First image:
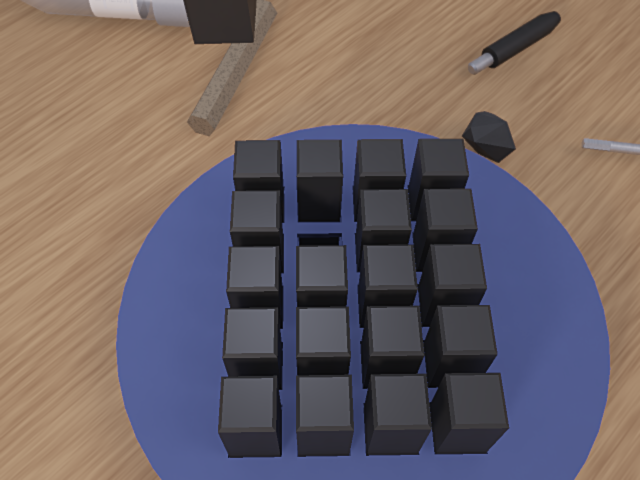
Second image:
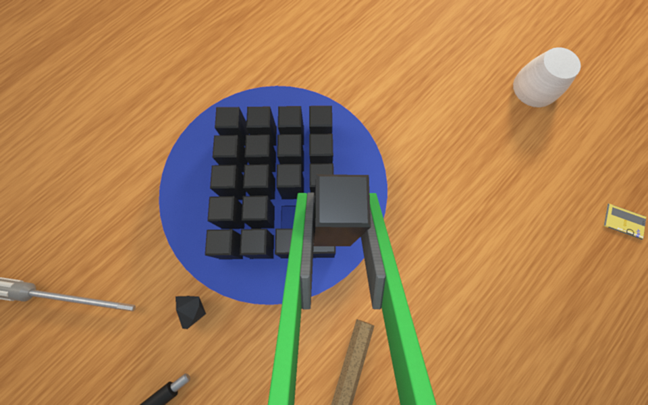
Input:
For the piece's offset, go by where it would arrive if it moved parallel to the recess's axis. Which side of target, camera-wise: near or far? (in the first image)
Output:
Far.

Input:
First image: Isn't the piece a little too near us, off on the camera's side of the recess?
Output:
No

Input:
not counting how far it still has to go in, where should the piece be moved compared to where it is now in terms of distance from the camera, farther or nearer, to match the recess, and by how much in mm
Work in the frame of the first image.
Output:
nearer, 22.6 mm

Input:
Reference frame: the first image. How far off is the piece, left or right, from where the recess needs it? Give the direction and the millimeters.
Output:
21.3 mm left

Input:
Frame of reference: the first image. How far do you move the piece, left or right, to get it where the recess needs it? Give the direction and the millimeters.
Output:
21.3 mm right

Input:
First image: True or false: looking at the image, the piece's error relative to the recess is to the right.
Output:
False
